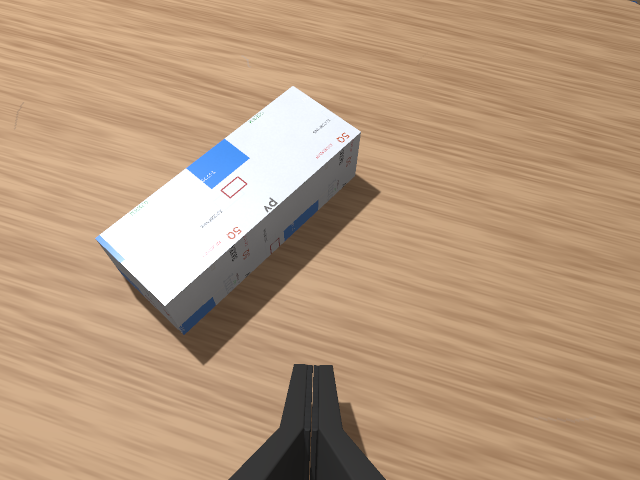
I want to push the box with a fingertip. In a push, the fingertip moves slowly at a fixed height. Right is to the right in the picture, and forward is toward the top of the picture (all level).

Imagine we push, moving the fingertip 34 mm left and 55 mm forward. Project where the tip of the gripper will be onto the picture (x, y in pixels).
(221, 237)

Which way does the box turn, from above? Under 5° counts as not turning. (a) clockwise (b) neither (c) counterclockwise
a
